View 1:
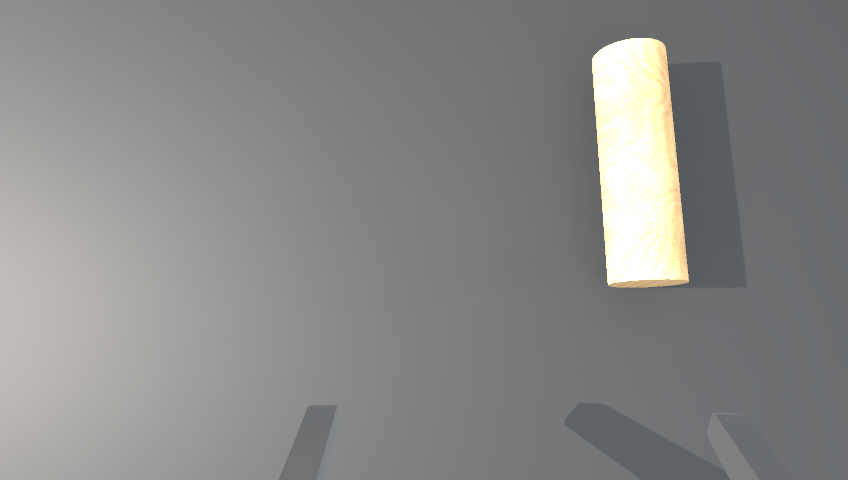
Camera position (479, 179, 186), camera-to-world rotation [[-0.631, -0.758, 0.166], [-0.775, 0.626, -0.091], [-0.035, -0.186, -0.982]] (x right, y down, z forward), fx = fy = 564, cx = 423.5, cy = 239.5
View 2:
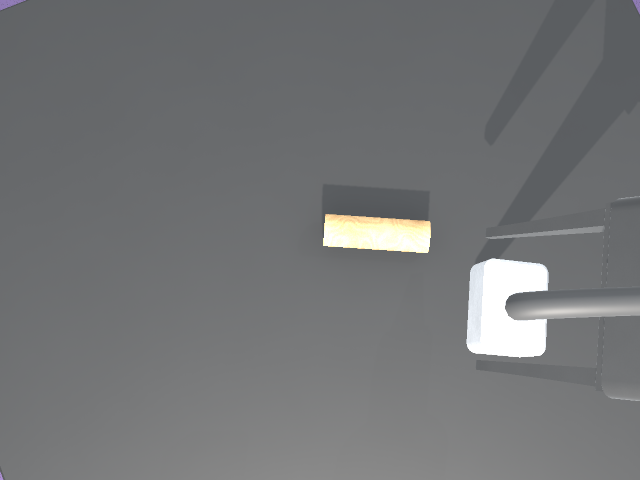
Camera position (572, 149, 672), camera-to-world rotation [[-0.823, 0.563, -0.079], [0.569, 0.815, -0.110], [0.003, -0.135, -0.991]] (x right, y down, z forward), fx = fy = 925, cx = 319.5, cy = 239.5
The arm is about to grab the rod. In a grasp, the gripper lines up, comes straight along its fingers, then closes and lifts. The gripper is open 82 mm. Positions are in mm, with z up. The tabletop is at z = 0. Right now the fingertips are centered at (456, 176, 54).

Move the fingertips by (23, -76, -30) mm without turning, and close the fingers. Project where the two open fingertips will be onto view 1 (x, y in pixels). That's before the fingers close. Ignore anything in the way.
(512, 173) and (795, 175)

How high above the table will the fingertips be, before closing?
24 mm

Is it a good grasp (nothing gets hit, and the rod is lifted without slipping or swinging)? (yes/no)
no

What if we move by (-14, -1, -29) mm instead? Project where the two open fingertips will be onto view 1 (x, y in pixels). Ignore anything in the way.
(392, 441) and (700, 448)

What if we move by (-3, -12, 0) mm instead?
(388, 391) and (758, 399)
